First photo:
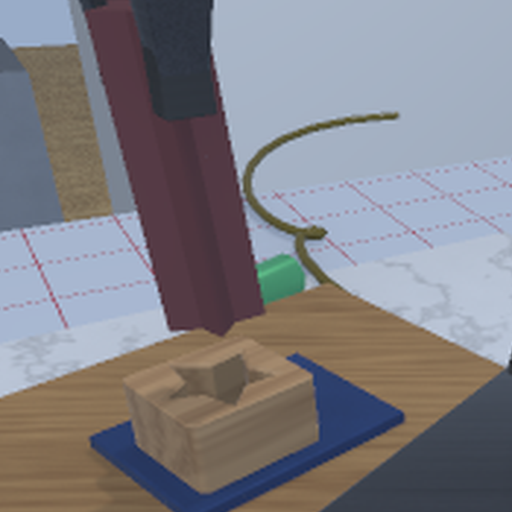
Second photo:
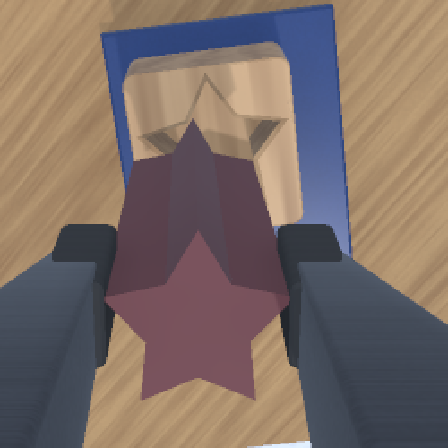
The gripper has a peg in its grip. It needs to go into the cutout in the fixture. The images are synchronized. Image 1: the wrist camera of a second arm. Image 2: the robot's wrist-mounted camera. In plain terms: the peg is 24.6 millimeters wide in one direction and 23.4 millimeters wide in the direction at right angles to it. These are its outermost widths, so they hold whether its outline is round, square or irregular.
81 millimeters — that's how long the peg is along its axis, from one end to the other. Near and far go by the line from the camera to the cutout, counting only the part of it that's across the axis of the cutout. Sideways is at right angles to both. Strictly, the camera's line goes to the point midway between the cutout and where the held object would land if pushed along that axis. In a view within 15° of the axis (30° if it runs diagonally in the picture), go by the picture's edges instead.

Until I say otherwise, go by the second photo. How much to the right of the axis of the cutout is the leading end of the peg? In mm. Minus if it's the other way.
-4.9

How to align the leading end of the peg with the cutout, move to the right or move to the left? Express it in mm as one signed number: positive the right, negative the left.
4.9

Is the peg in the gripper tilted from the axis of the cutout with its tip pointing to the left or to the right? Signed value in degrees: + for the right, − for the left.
-1

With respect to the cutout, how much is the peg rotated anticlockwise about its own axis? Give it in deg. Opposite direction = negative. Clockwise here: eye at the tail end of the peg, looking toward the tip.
-7

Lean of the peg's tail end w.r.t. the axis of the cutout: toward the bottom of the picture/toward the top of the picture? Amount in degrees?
3 degrees up

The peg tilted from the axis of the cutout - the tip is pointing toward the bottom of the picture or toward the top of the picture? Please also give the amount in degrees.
3 degrees down

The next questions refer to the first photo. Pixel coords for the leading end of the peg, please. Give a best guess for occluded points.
[216, 316]

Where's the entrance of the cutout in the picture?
[218, 377]

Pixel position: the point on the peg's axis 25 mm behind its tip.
[196, 231]

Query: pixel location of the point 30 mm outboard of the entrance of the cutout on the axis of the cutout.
[202, 281]

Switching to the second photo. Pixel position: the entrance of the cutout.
[215, 152]

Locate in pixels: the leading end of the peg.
[192, 180]

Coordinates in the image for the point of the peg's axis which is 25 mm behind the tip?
[194, 212]

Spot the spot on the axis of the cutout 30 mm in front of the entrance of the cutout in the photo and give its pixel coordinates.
[217, 191]

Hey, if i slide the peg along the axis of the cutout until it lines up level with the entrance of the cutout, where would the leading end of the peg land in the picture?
[193, 153]

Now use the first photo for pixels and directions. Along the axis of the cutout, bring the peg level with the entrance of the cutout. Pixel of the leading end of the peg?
[227, 383]
